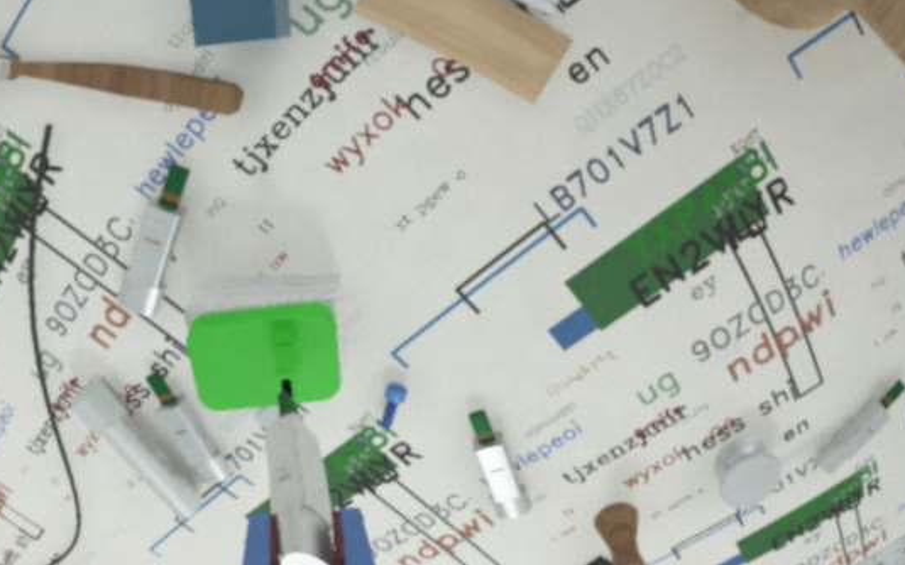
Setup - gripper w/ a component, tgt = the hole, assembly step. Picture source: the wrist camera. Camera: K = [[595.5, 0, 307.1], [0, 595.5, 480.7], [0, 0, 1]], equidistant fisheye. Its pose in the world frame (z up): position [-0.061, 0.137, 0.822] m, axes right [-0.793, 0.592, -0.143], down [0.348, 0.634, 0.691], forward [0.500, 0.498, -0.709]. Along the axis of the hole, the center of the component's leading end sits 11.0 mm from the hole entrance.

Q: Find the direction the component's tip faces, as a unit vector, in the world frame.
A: [0.20, -0.15, -0.97]
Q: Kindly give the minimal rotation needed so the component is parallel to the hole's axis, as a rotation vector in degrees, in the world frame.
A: [3, 2, 0]
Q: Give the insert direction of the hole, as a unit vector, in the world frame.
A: [0.16, -0.10, -0.98]
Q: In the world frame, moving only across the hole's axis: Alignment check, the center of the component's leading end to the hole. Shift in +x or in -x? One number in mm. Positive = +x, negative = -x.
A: 2
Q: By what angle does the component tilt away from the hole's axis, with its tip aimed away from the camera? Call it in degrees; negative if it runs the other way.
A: -1
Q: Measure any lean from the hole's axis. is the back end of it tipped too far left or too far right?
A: right
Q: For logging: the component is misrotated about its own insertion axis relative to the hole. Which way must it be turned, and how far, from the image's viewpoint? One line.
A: clockwise 28 degrees
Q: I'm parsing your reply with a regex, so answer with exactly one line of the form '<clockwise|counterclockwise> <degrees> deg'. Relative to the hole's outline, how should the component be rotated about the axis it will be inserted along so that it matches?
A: clockwise 28 deg
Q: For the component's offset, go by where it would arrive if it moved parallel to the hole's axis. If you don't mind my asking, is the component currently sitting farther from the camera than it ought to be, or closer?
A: closer
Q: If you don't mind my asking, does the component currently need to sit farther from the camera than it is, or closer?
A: farther
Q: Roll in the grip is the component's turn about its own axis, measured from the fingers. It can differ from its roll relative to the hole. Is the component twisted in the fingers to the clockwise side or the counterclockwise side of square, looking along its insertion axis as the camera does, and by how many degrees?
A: the counterclockwise side, 30 degrees
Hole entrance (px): [287, 389]
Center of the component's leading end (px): [287, 400]
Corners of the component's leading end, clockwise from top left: [276, 394], [284, 389], [298, 405], [290, 410]
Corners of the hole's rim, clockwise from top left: [280, 379], [291, 378], [293, 399], [283, 400]
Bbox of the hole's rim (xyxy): [280, 378, 293, 400]
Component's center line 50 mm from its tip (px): [301, 502]
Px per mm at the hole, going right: 2.7
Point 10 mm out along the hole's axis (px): [287, 405]
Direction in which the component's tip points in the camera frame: [-0.11, -0.70, 0.71]
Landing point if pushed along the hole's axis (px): [286, 383]
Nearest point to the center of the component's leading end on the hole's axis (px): [287, 406]
